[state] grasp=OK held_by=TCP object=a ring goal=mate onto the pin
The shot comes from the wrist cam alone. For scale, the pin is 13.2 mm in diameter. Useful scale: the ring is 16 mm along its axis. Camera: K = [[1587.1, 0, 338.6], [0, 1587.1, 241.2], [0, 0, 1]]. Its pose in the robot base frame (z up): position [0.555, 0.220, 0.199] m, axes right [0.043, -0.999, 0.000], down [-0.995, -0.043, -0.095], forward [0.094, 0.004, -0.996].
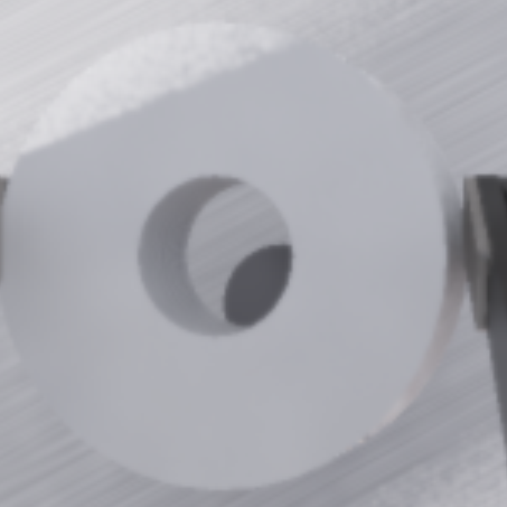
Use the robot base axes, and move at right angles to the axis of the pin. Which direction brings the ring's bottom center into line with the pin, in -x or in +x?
-x
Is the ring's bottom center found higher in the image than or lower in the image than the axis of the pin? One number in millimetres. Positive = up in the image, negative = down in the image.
4.8
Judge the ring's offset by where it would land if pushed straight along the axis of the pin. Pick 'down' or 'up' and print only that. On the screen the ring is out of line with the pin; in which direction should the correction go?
down
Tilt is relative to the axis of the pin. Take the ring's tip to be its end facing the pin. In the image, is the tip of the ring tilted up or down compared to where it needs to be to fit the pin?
up
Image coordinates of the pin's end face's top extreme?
(282,244)
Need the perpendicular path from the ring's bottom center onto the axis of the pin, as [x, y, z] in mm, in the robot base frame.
[-4.7, -2.8, 0.0]
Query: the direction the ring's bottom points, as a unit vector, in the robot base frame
[0.10, -0.21, -0.97]
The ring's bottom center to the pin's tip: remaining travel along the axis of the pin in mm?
Unclear when looking along the axis: roughly 0 to 9 mm. A look from the side would settle it.
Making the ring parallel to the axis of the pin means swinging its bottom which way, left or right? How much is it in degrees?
Left, 12.2°
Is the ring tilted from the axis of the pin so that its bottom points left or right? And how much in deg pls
Right, 12.2°
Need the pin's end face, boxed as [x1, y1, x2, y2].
[223, 244, 340, 361]
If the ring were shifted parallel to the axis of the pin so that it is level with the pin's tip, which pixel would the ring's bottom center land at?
(259,259)
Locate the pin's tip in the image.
(282,302)
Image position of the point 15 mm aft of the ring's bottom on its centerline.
(217,255)
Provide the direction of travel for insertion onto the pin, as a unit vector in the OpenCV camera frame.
[0.00, 0.09, 1.00]
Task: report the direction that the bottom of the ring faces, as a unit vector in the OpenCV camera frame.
[0.21, 0.00, 0.98]
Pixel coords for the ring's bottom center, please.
(256,255)
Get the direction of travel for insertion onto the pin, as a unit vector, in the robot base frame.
[0.00, 0.00, -1.00]
